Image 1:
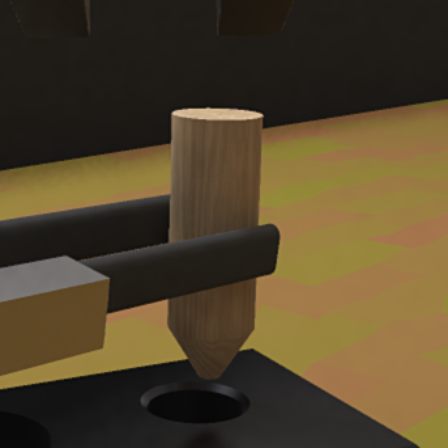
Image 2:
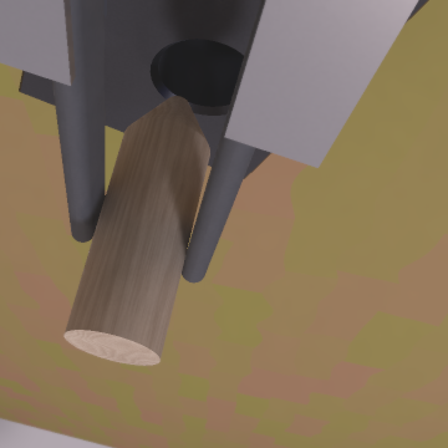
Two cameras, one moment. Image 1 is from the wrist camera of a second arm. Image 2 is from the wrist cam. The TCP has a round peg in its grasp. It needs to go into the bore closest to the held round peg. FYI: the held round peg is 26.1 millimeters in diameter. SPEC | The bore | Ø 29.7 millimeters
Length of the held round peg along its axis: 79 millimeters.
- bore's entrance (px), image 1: (195, 401)
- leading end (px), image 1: (209, 375)
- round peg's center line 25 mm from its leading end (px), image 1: (211, 295)
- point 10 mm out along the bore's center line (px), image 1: (196, 370)
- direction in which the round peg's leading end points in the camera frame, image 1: [-0.03, 0.98, 0.20]
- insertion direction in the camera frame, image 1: [-0.03, 0.98, 0.21]
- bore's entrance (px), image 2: (203, 80)
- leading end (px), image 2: (178, 103)
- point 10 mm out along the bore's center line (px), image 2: (196, 106)
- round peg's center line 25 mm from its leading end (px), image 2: (159, 173)
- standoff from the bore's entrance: 10.1 mm
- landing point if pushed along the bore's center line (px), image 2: (185, 76)
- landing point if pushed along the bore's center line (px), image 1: (208, 407)

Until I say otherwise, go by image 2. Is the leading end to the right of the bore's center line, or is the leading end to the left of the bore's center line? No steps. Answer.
left

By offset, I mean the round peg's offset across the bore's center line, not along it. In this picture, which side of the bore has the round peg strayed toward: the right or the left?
It has strayed toward the left.

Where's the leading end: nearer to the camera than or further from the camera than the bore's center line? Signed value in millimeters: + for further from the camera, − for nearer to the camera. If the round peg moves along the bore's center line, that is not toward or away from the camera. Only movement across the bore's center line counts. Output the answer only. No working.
0.3

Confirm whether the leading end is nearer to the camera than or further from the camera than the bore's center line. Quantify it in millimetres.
0.3 mm further

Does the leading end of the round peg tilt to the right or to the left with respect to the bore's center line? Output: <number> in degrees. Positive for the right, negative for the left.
-0.3
